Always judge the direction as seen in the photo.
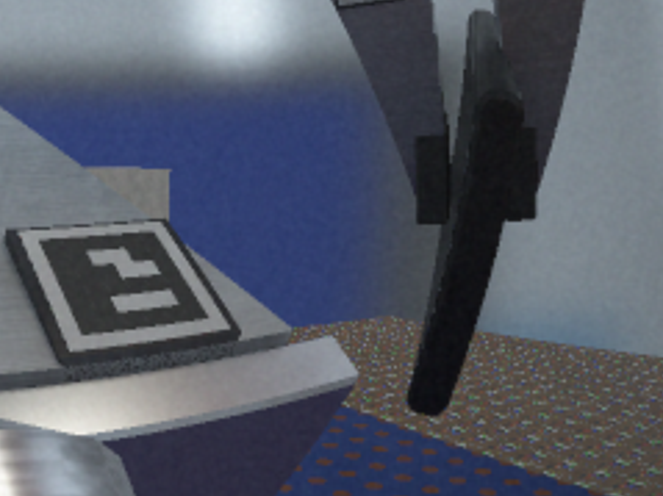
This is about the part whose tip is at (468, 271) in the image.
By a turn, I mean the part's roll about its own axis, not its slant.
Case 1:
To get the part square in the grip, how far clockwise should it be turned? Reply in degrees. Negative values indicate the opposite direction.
-12.2

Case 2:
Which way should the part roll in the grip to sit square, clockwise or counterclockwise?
counterclockwise
